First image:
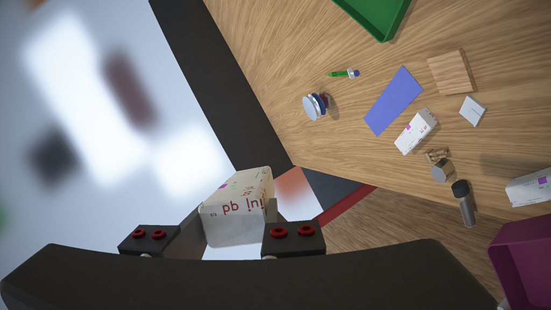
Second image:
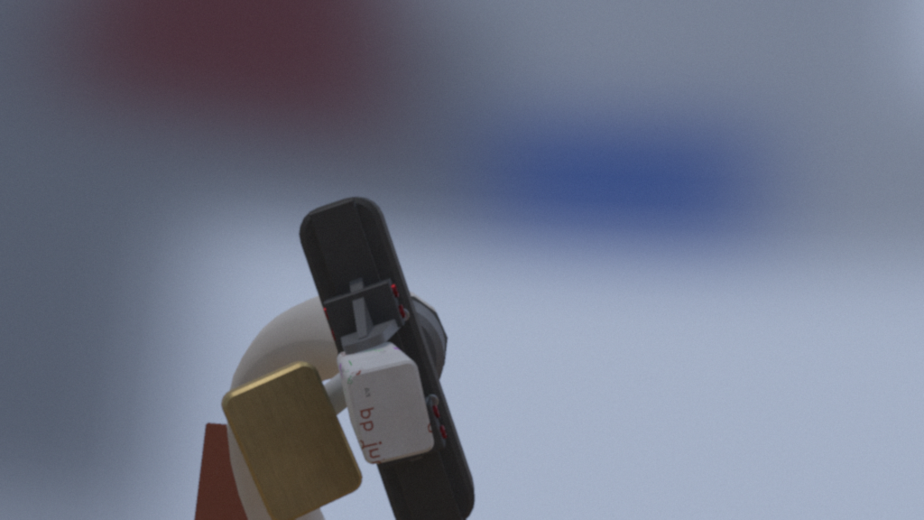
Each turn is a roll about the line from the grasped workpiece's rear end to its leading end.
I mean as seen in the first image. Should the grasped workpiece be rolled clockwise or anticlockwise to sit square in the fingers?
Clockwise
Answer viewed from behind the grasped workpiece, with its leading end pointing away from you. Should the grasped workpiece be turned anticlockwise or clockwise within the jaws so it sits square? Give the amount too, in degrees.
Clockwise, 6°
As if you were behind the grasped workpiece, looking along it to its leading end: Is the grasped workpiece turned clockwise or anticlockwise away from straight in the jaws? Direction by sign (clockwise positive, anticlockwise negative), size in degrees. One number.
-6
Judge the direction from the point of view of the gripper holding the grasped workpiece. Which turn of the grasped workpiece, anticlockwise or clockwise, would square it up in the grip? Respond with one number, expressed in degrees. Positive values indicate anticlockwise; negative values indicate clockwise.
-6
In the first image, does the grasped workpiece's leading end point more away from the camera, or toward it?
Away
